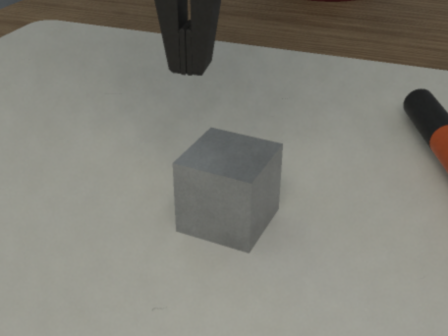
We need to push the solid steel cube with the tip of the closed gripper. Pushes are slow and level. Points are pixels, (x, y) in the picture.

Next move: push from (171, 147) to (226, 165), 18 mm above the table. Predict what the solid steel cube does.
It slides, and turns clockwise by about 25° (seen from above).
